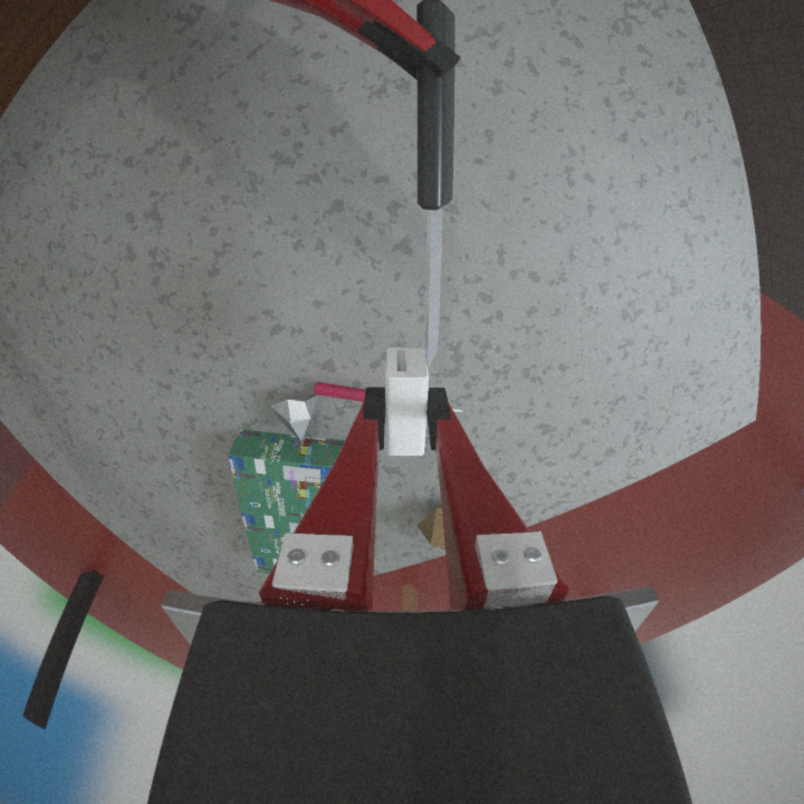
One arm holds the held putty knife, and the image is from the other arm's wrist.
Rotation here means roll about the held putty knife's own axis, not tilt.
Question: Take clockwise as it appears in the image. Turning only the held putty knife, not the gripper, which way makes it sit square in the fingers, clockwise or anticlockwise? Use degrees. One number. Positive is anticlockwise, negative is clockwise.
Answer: +20
